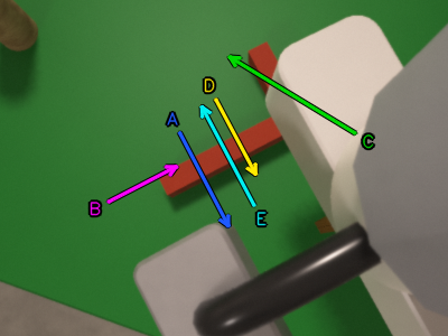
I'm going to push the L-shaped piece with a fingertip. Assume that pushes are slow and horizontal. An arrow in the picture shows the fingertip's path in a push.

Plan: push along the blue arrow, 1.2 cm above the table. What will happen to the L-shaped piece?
It slides, and turns counterclockwise by about 40° (seen from above).
